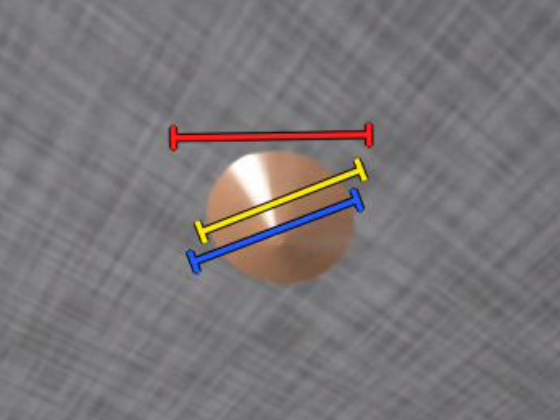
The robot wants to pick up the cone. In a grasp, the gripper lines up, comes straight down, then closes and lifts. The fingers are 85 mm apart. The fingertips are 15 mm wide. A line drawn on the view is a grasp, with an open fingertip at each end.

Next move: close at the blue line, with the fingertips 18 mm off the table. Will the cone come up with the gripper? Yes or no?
No
